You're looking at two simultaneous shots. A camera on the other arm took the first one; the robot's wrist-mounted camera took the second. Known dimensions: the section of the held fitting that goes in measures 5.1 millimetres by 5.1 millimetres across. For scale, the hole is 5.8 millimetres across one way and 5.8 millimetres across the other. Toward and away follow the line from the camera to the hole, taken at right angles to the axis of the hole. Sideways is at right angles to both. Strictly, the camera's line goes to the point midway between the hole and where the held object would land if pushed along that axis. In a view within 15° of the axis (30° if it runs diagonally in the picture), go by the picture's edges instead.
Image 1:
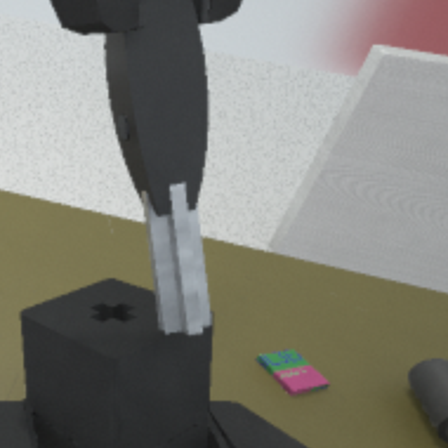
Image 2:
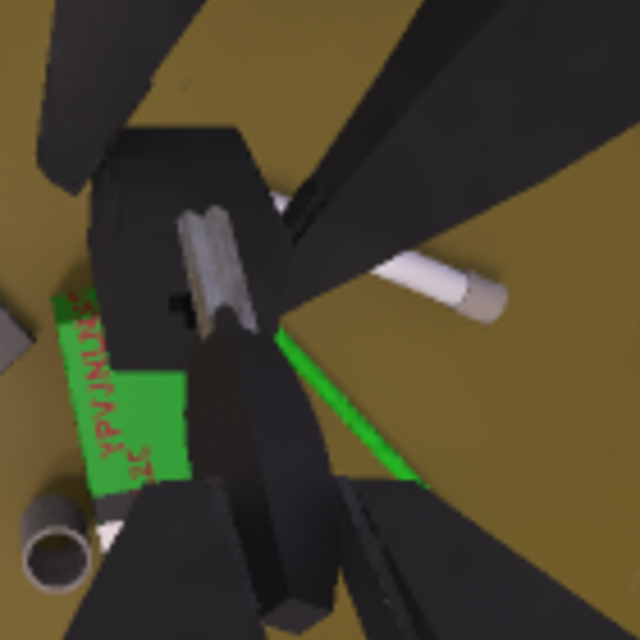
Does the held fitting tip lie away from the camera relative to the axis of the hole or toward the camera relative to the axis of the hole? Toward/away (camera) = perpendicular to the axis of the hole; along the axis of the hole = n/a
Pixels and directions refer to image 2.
toward

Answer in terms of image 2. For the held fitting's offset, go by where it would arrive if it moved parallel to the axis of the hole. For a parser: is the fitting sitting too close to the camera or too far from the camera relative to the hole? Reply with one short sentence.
It is too close to the camera.

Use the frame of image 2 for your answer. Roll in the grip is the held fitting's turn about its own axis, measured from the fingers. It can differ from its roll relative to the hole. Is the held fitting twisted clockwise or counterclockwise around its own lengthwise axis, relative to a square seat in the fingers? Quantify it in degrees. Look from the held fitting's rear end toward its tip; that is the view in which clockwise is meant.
clockwise, 29 degrees

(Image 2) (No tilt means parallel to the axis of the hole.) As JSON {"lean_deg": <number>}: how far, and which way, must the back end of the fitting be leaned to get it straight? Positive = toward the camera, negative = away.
{"lean_deg": 9}

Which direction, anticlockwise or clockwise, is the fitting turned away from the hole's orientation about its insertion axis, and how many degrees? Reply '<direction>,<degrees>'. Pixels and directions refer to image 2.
clockwise,29

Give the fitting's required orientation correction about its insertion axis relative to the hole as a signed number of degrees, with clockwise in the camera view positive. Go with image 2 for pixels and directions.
-29°

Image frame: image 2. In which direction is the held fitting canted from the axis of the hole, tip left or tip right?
right

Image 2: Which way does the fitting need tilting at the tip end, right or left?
Left

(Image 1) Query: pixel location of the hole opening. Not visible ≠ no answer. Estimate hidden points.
(112, 312)

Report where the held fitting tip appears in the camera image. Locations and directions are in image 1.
(185, 327)

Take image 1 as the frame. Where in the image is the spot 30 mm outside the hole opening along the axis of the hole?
(108, 56)

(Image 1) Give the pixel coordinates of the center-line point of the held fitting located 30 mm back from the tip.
(149, 44)

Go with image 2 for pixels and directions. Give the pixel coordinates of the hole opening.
(197, 304)

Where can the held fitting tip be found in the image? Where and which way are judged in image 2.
(203, 224)

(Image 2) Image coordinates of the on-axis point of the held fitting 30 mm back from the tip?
(265, 491)

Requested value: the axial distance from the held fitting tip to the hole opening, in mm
1.1 mm

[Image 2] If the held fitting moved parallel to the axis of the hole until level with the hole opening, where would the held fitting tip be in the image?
(201, 218)

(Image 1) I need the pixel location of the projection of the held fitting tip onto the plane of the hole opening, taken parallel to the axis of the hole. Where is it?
(185, 337)
